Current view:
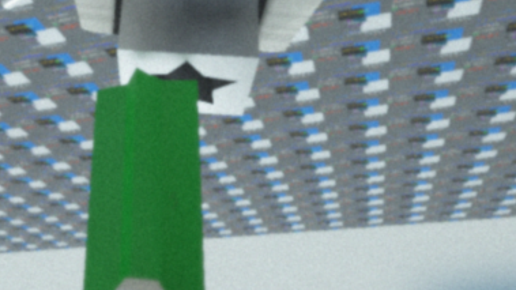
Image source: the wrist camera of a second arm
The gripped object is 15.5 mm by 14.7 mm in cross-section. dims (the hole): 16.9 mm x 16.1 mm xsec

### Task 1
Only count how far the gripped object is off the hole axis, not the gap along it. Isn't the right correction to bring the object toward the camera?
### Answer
No

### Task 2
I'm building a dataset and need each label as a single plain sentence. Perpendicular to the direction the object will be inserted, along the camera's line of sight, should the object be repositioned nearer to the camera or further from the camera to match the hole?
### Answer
It should be repositioned further from the camera.

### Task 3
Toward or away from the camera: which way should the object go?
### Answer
Away from the camera

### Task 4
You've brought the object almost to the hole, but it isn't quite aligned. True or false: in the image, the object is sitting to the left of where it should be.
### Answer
True

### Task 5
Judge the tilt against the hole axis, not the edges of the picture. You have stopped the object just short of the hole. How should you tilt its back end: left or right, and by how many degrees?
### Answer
Left, 3°

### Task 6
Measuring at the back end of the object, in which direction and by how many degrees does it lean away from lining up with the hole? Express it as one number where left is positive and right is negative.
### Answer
-3°

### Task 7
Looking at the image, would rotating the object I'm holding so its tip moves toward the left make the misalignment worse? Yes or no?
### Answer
Yes

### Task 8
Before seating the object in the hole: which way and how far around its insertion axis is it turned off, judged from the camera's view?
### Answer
counterclockwise 14°

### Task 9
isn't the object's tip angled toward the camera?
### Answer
no
